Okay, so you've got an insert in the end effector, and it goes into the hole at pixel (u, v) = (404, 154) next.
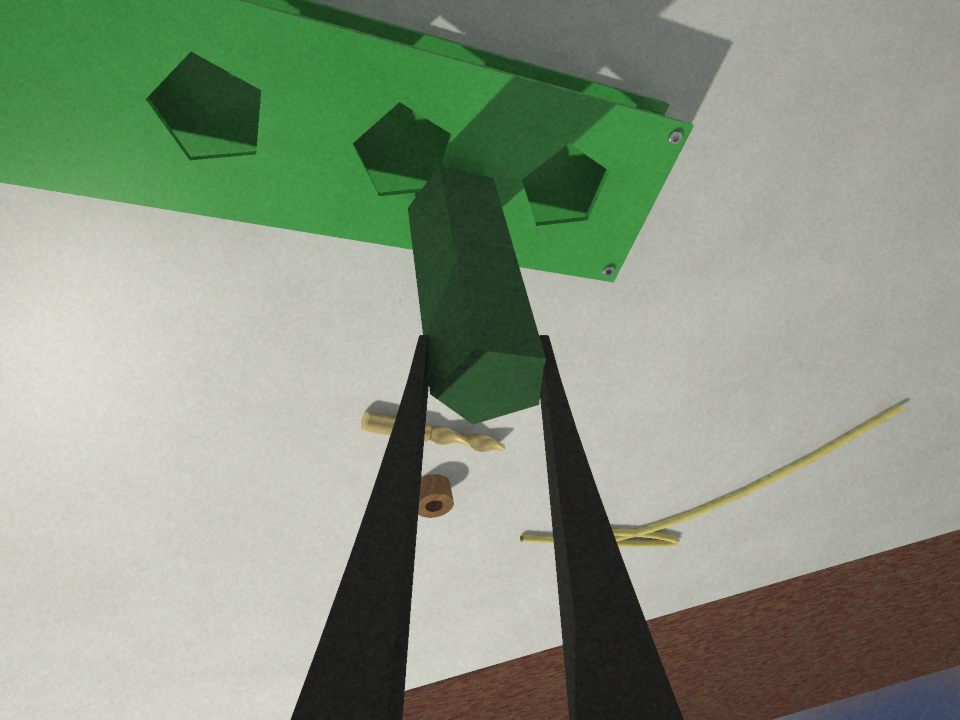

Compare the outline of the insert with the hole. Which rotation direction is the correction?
Clockwise
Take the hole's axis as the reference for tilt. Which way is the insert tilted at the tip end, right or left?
Right
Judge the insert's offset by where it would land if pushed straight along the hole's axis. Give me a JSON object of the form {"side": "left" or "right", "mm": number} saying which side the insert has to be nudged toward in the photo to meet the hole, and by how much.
{"side": "left", "mm": 12.0}
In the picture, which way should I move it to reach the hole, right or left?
left
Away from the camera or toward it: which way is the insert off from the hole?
away
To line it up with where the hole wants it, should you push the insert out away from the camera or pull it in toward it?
Pull in
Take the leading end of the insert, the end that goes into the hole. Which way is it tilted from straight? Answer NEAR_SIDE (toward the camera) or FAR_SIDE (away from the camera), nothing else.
NEAR_SIDE
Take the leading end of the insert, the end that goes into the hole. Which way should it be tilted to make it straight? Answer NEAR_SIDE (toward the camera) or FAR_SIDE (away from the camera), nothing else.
FAR_SIDE
